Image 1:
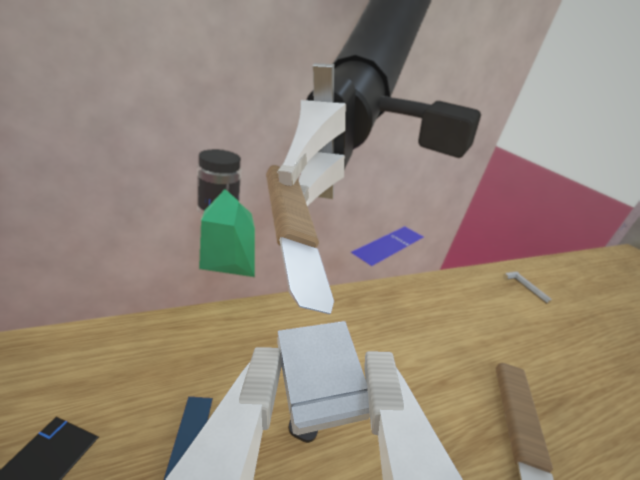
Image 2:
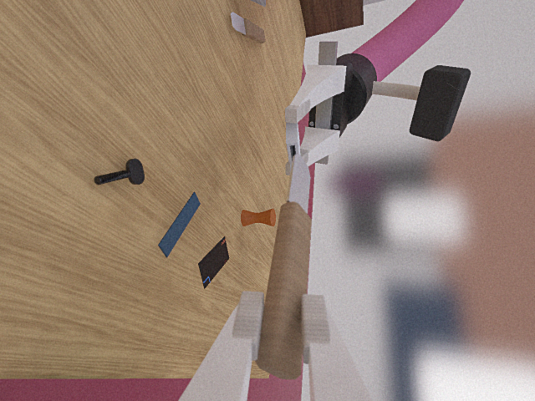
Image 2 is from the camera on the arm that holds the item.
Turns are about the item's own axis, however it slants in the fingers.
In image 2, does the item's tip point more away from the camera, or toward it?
Away

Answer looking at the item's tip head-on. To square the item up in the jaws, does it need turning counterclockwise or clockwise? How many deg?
Counterclockwise, 32°

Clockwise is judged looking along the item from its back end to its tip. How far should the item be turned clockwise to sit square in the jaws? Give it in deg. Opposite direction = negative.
+32

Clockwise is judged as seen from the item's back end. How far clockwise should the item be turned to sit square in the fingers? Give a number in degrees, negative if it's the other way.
+32

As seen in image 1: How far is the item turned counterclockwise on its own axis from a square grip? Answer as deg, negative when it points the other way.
-32
